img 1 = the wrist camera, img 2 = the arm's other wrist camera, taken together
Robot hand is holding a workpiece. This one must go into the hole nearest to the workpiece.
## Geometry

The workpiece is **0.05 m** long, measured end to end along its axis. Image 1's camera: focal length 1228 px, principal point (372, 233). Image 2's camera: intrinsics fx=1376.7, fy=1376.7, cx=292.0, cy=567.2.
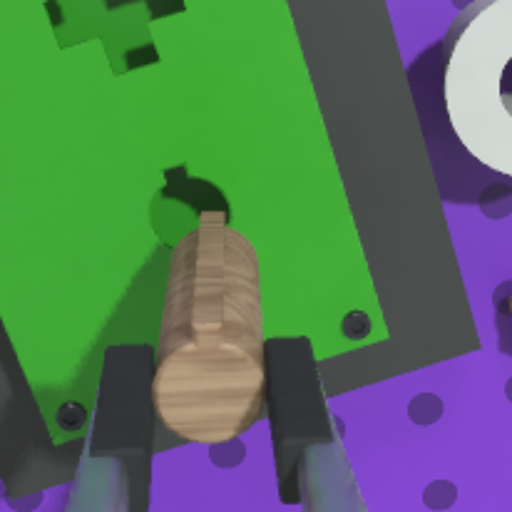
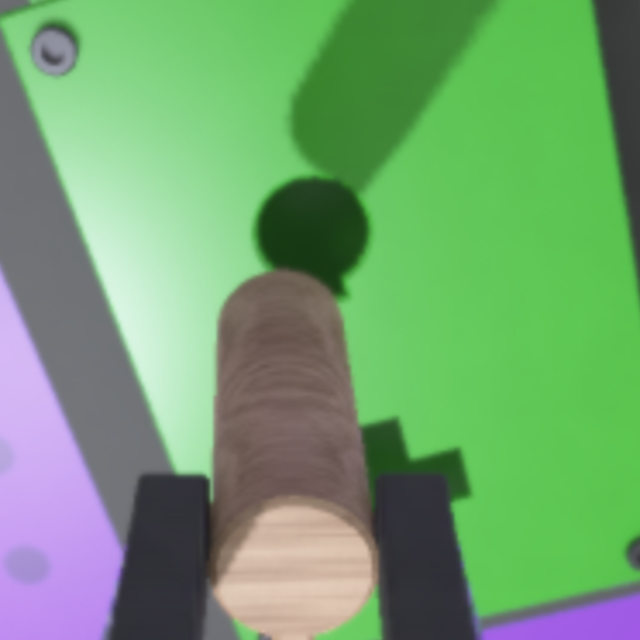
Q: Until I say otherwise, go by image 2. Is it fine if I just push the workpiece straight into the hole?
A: No. Turn the workpiece 16° anticlockwise, as seen from its back end. Move the workpiece 4.1 mm to the right. Then slide it straight in.
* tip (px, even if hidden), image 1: (214, 265)
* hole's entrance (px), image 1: (190, 216)
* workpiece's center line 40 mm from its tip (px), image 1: (210, 363)
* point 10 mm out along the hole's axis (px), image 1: (190, 233)
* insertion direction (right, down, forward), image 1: [-0.14, -0.32, 0.94]
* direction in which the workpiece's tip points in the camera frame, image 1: [-0.11, -0.31, 0.94]
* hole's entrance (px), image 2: (312, 233)
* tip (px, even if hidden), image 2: (280, 328)
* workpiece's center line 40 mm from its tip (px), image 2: (290, 512)
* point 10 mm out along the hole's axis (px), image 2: (313, 262)
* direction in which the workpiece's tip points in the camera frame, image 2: [-0.03, -0.56, 0.83]
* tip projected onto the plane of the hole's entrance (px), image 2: (281, 237)
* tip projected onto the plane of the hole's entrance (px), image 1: (211, 213)
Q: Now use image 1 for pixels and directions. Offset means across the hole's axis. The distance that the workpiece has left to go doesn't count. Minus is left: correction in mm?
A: -4.1 mm
